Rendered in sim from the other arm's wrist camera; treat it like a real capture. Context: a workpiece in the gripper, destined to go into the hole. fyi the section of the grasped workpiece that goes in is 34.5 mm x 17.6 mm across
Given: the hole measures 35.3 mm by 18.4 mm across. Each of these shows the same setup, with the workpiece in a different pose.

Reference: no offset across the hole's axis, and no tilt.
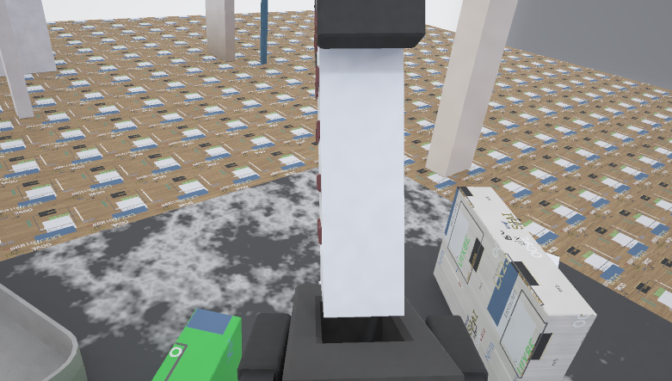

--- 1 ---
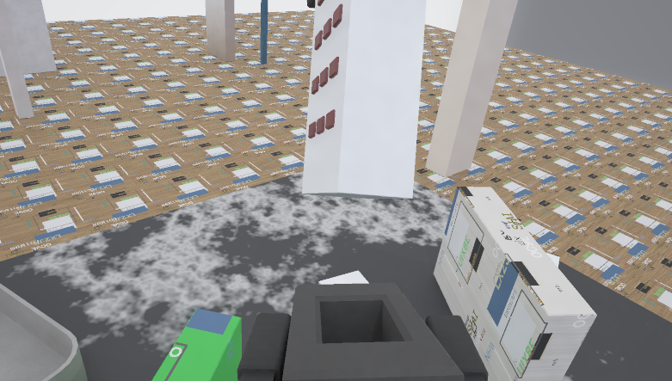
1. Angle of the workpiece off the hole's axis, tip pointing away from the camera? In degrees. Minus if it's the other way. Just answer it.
-5

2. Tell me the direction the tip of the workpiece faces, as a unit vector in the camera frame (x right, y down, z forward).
[-0.07, 1.00, 0.00]

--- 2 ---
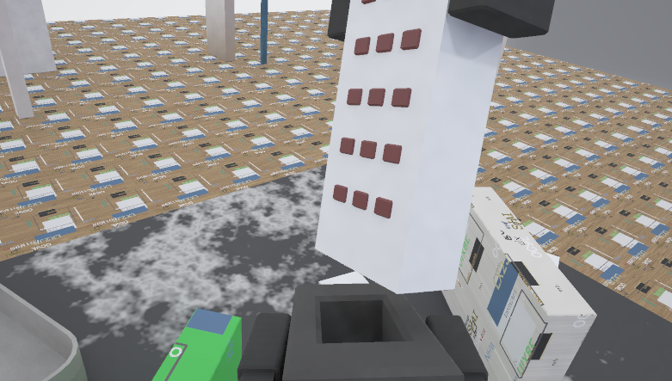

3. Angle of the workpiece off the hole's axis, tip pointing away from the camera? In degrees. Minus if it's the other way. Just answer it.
+4

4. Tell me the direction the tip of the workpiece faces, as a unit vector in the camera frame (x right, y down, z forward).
[-0.14, 0.98, 0.15]

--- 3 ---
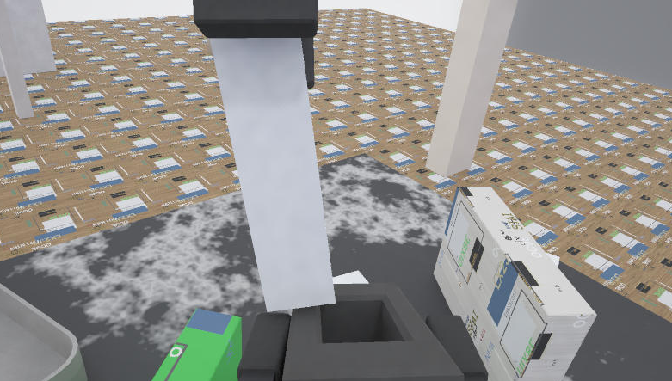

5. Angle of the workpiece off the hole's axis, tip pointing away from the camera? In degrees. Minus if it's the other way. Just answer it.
+21

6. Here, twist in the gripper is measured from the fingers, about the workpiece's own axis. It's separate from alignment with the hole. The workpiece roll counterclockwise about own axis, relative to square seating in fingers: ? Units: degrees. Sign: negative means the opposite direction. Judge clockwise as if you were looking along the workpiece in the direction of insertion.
-1

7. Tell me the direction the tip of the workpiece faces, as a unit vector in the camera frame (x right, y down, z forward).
[0.12, 0.90, 0.42]

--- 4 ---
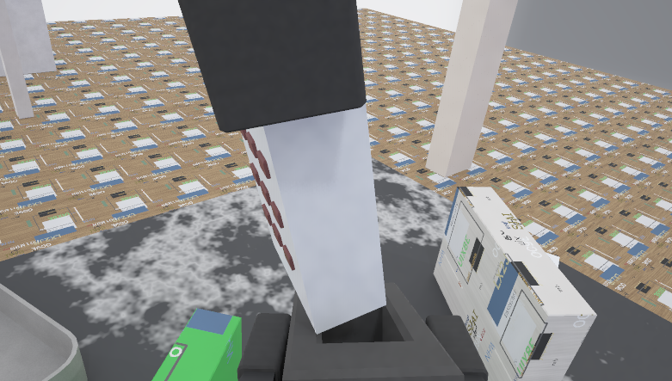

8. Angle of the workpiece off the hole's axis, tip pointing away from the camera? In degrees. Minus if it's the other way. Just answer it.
+33

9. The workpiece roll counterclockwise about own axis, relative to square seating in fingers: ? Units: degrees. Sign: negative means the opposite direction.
+15

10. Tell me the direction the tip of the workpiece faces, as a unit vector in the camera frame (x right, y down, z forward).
[0.15, 0.78, 0.60]
